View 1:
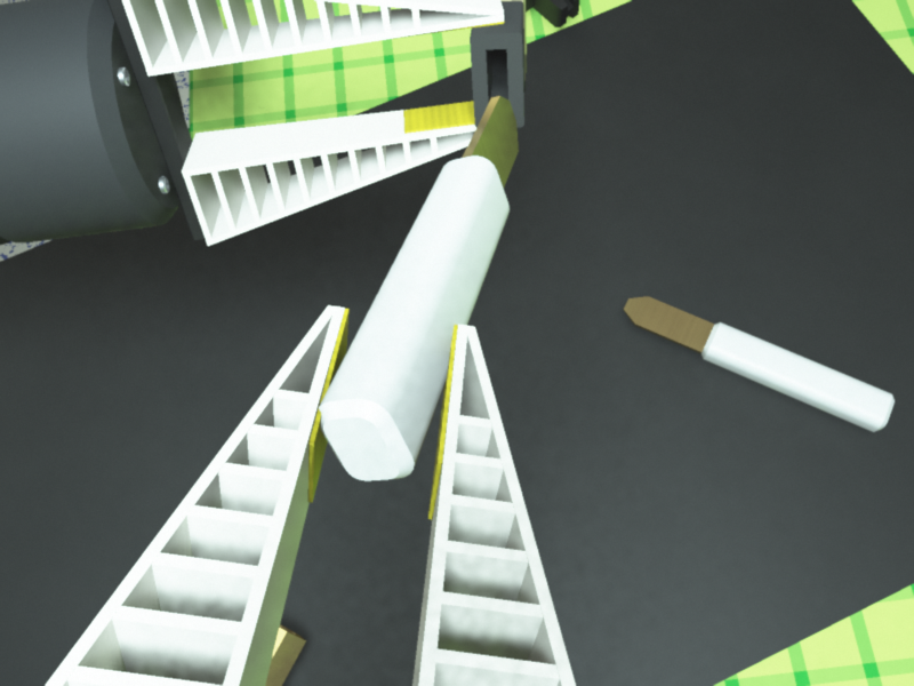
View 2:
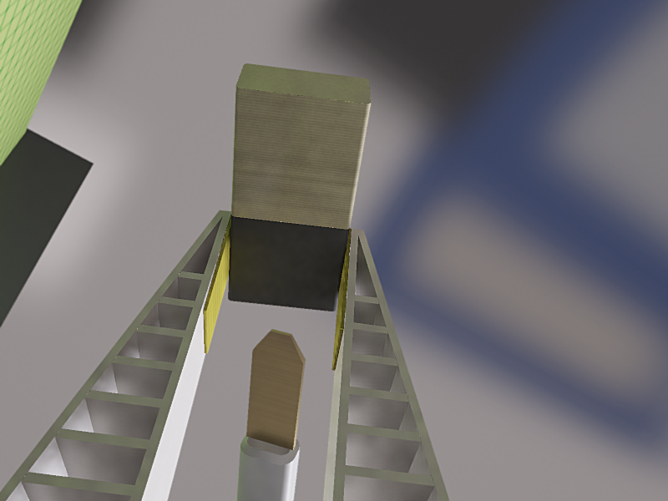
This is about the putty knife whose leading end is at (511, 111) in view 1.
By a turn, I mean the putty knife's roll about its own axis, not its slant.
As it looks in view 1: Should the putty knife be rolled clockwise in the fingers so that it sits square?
Yes

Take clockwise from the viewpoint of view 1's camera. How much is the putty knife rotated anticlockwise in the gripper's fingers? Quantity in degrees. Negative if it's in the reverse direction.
27
